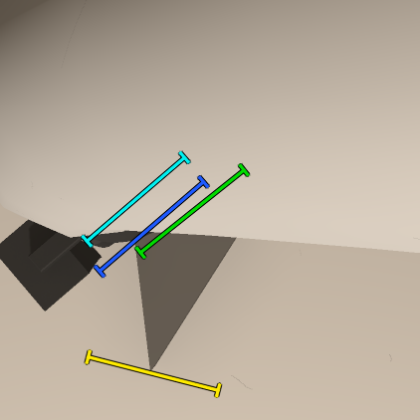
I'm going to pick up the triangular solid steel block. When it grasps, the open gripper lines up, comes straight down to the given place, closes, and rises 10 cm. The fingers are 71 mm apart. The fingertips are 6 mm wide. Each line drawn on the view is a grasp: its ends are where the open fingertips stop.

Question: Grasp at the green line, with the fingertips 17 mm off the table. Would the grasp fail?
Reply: Yes.
